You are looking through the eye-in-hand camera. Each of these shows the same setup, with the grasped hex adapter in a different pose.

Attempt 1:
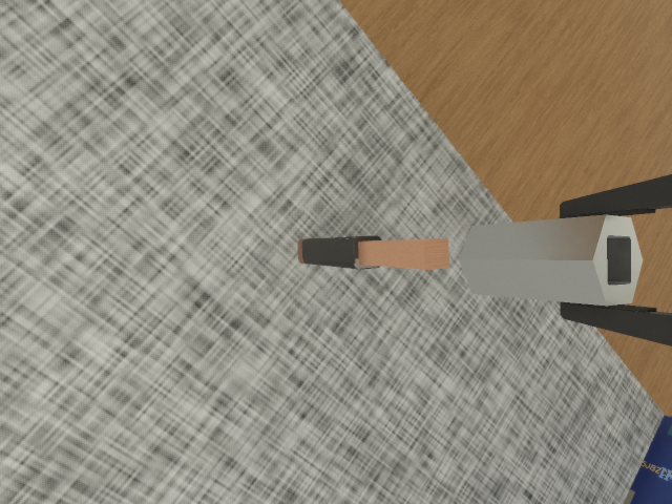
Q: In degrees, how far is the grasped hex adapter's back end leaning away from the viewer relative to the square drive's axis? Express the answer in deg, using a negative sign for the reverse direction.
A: 7
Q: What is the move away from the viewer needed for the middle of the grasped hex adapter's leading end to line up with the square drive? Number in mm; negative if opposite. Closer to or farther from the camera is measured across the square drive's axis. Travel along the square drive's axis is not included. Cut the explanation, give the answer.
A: 1.7
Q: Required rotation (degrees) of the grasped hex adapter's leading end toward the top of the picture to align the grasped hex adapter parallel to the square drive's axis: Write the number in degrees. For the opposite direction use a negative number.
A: 2
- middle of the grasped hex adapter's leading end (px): x=484, y=259
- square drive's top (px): x=437, y=254

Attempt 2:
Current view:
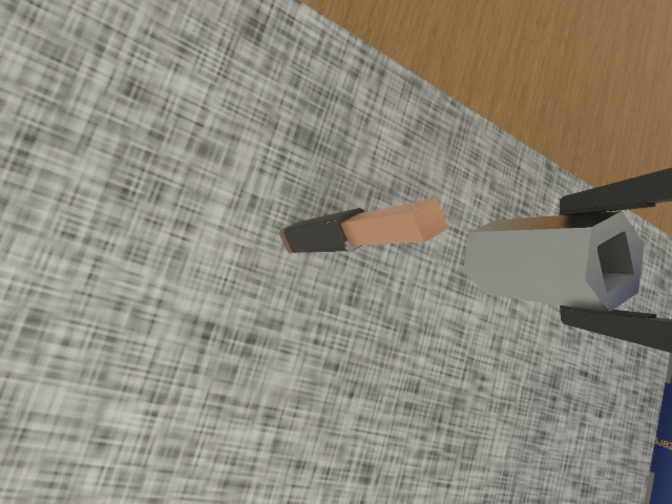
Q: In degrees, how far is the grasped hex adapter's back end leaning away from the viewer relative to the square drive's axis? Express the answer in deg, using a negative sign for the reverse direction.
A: 0
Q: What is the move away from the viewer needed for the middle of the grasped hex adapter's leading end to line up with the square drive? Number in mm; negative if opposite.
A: -16.2
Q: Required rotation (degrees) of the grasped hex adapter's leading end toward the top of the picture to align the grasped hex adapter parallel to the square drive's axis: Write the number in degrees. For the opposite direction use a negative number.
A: -1
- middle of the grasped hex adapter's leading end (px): x=490, y=257
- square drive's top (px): x=430, y=219

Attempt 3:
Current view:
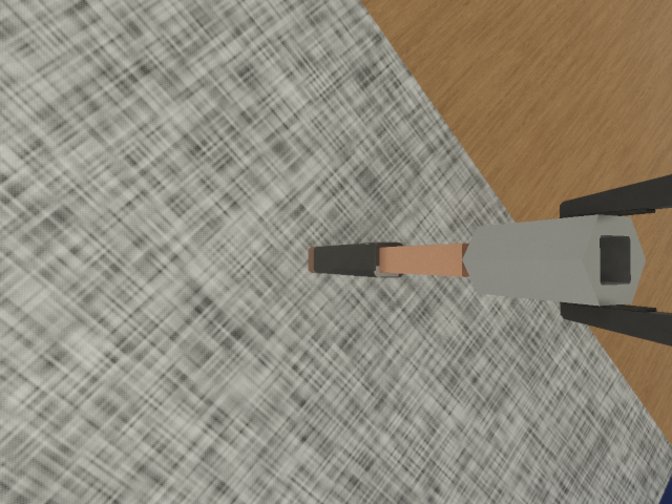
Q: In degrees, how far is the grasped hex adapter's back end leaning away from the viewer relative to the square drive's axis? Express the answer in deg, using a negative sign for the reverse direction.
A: 0
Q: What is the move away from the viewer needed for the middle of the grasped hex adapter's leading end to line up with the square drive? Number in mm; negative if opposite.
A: 0.0
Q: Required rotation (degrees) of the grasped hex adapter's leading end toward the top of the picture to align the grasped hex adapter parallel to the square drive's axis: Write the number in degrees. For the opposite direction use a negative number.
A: 0
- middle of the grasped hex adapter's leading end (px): x=490, y=260
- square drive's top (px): x=474, y=260

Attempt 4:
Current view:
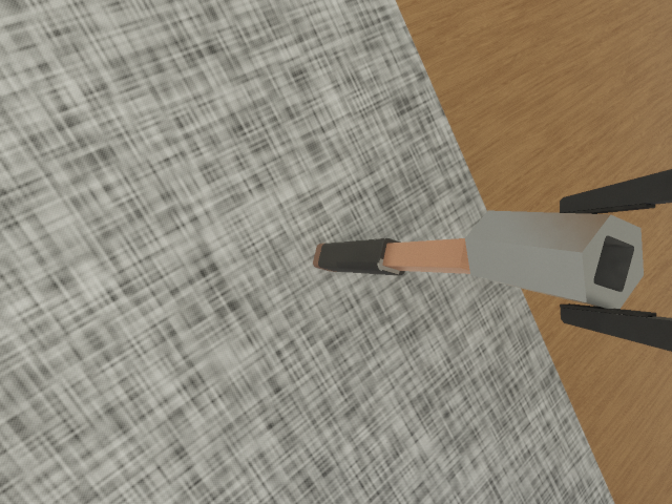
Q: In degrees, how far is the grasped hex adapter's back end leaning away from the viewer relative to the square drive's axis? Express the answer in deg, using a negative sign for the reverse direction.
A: -2
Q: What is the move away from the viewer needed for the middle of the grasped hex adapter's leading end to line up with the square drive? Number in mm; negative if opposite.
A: 9.5
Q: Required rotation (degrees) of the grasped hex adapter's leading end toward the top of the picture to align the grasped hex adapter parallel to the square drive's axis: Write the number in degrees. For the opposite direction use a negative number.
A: -7
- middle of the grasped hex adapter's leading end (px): x=492, y=247
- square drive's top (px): x=473, y=256

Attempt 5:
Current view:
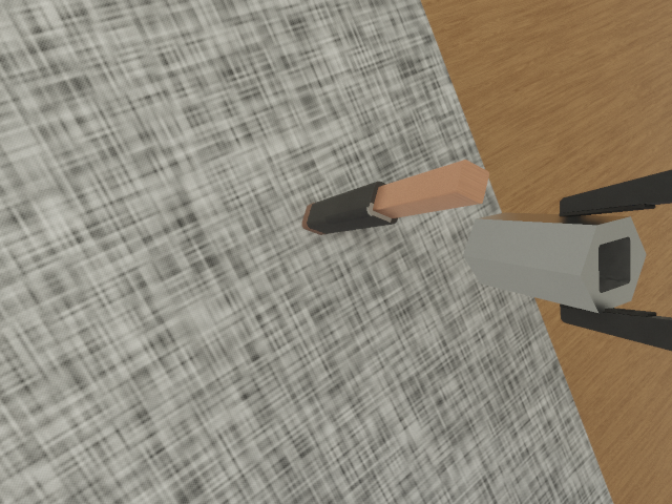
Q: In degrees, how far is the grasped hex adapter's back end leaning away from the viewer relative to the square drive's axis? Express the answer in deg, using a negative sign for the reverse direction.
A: -1
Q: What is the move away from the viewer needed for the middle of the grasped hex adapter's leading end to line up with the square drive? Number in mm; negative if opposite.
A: -3.2
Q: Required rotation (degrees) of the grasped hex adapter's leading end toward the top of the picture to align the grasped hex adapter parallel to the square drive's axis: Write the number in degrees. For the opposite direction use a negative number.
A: -7
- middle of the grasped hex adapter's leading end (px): x=491, y=248
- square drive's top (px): x=473, y=181

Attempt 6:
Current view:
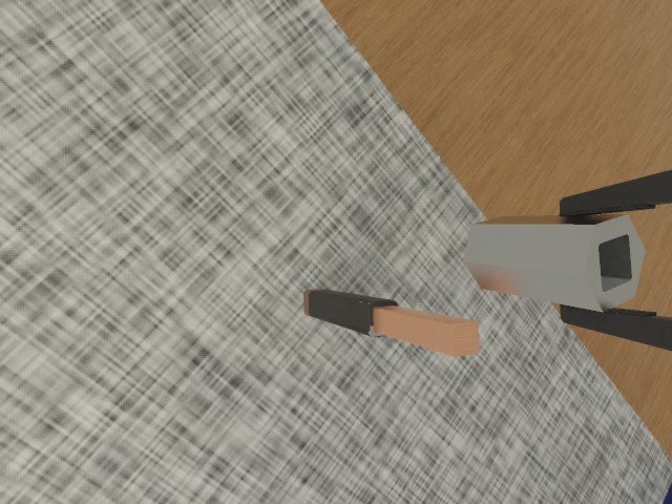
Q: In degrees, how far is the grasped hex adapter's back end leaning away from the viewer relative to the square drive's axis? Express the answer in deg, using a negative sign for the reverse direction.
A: 1
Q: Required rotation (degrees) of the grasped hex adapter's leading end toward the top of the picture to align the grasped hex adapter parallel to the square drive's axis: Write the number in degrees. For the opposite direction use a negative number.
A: -5
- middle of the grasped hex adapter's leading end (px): x=490, y=252
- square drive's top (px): x=466, y=338
